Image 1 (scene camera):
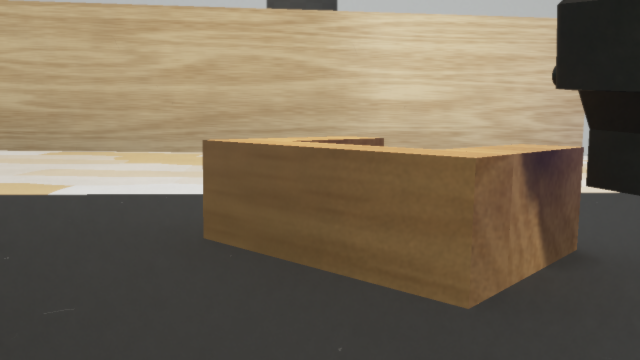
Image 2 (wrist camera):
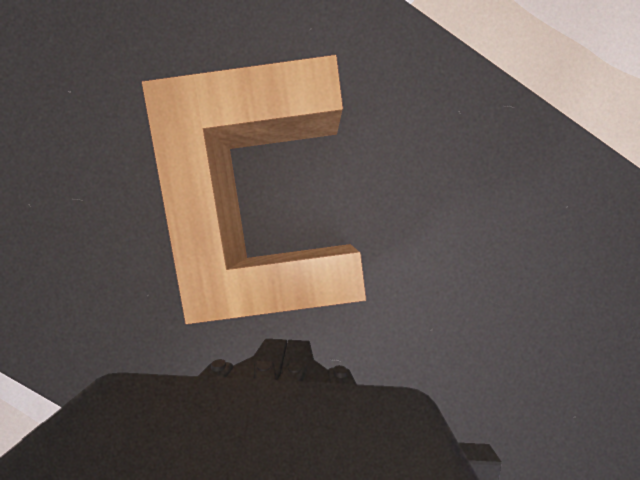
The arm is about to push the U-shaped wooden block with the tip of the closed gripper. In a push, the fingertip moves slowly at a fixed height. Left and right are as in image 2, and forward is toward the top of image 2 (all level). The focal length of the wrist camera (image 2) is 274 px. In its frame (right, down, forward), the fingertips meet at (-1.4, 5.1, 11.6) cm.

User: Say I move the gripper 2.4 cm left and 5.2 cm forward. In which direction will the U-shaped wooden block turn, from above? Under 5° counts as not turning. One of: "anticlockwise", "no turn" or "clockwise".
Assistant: clockwise
